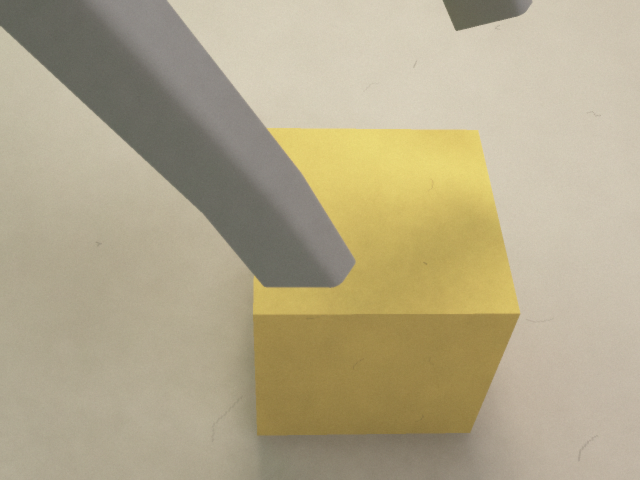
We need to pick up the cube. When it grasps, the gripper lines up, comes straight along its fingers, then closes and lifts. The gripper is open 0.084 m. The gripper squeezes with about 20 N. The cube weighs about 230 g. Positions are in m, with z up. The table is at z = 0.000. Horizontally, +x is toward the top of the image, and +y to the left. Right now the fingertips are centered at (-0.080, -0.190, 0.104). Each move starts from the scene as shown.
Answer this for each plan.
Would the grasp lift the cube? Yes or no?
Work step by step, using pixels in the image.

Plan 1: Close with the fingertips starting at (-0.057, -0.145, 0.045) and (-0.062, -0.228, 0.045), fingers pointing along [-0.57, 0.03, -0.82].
Open fingertips: (220, 218) and (515, 239)
Their height above the table: 0.045 m
Way in: clear.
The fingers overlap it by 0.029 m from their tips.
Width at the pads: 0.064 m
Once gripped, the pads press on it about 5° from head-on.
Weight: about 230 g
Center of mass: (366, 284)
The pads can hold that.
Answer: Yes

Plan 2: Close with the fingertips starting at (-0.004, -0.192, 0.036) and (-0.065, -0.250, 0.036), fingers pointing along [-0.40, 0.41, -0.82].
Open fingertips: (374, 121) and (582, 269)
Their height above the table: 0.036 m
Way in: clear.
The fingers overlap it by 0.005 m from their tips.
They meet a corner or a slope.
That's too steep for friction to hold.
Answer: No
